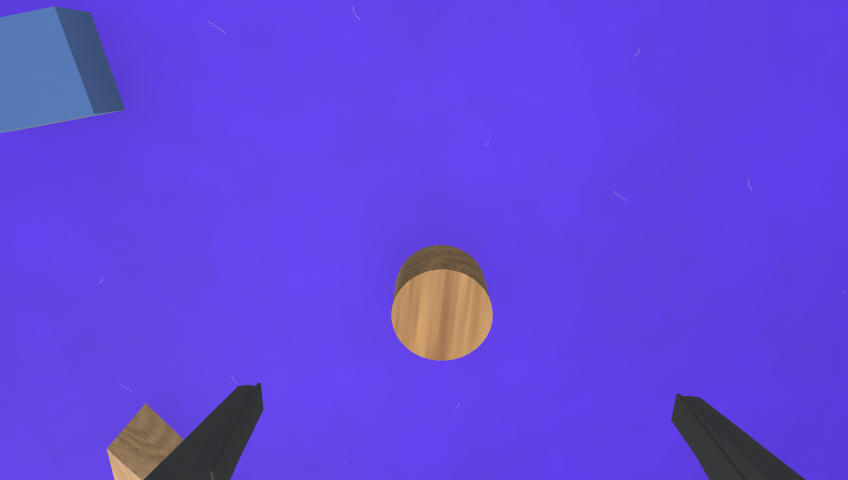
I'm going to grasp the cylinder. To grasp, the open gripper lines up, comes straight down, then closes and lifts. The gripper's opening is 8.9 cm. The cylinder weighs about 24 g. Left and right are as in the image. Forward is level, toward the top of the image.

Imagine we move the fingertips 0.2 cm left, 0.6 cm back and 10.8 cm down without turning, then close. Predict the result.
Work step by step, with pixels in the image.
Open fingertips: [339, 252] and [550, 257]
Their height above the table: 1.4 cm
Way in: clear.
The fingers overlap it by 1.5 cm from their tips.
They meet a corner or a slope.
That's too steep for friction to hold.
Answer: It slips out as the fingers close.
